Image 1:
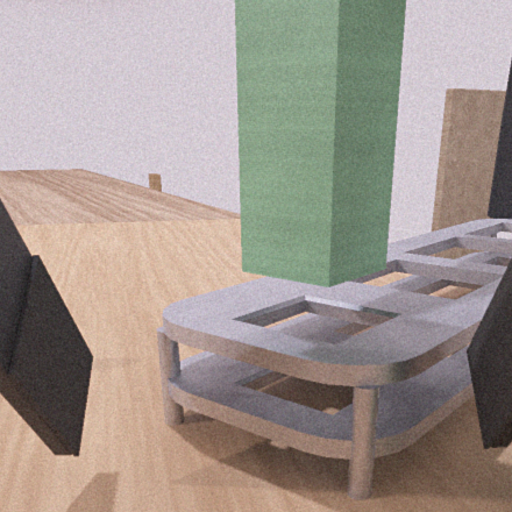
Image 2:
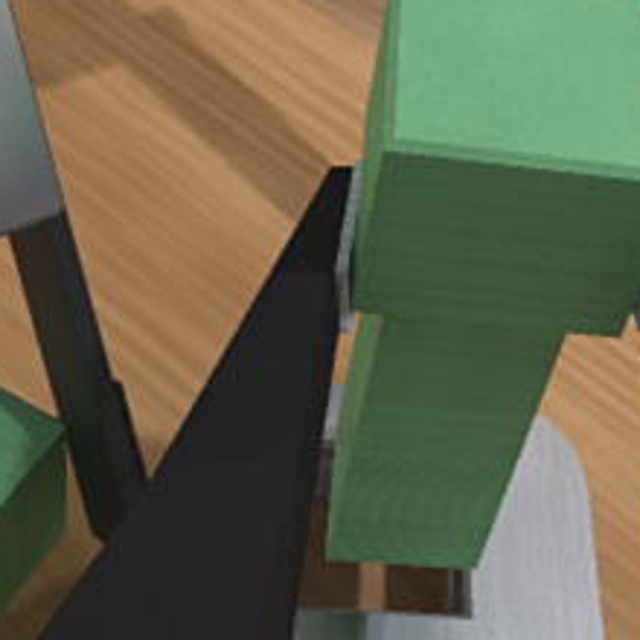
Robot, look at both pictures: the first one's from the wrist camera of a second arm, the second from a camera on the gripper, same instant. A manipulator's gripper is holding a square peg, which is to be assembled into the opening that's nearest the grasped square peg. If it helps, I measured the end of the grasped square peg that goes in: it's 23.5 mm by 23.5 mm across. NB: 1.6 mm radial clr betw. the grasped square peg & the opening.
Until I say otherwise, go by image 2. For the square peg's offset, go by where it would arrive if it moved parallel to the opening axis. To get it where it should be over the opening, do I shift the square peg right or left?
left

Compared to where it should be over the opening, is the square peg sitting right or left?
right
